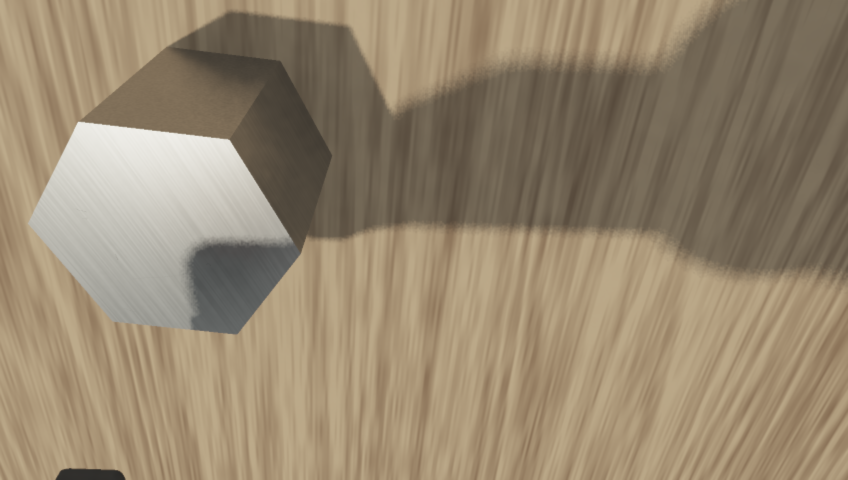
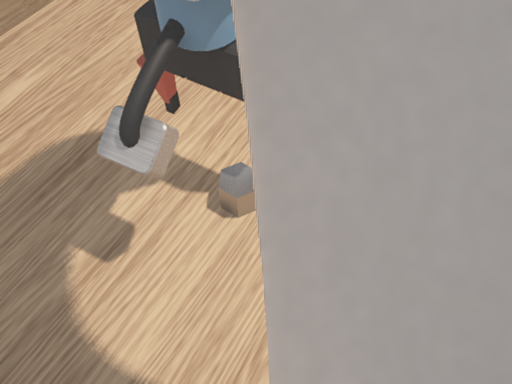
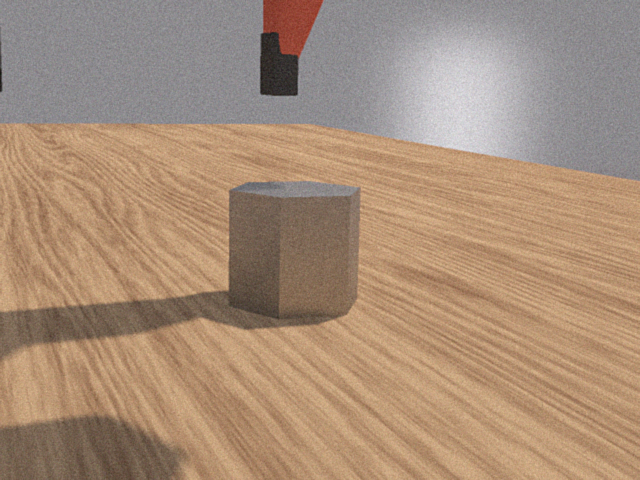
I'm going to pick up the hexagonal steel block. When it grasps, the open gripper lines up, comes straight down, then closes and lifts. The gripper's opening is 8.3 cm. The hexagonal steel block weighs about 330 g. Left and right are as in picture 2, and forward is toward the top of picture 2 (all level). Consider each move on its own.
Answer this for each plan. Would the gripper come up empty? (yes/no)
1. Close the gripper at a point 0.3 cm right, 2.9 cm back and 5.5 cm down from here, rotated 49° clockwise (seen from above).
yes
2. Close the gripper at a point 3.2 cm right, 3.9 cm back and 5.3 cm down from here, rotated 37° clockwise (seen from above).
no
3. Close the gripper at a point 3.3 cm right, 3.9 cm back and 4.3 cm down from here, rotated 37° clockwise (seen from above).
no
